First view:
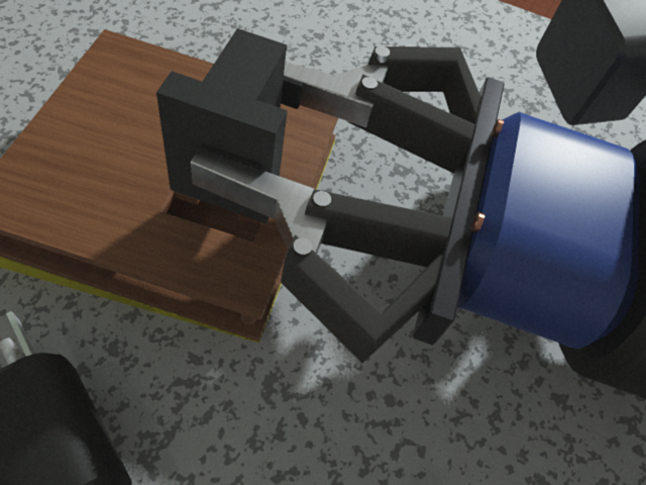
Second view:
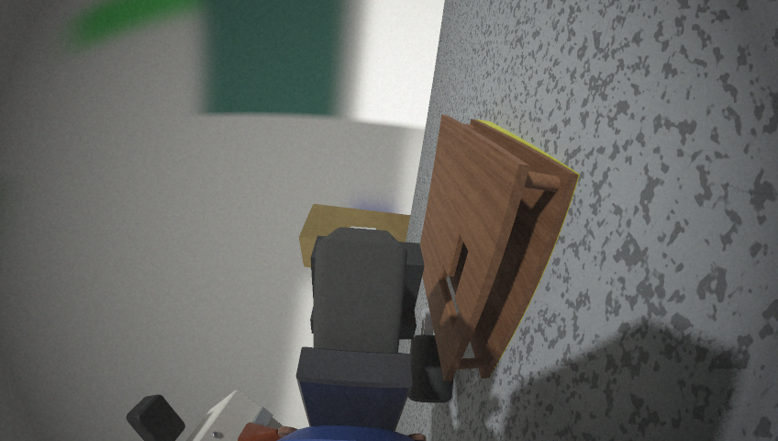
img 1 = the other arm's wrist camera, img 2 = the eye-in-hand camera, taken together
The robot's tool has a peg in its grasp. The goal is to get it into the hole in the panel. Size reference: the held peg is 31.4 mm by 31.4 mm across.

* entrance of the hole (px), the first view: [225, 189]
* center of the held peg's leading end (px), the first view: [237, 169]
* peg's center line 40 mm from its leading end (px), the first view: [240, 73]
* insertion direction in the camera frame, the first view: [-0.14, 0.52, 0.84]
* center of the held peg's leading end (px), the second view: [415, 285]
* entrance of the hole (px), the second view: [453, 273]
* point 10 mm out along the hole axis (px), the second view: [430, 272]
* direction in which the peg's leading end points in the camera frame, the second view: [0.99, 0.08, 0.08]
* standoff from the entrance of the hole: 17 mm
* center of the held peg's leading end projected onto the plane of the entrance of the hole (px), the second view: [454, 286]
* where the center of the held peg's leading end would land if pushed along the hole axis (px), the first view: [237, 200]
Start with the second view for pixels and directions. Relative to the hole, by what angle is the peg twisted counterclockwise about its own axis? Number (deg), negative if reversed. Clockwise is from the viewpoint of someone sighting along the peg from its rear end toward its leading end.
-2
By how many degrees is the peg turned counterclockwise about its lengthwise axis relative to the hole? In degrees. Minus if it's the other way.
-2
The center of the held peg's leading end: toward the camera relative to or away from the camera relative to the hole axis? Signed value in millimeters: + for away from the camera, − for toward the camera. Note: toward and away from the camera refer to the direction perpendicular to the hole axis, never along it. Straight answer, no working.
-3
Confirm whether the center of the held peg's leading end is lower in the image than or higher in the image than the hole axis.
lower
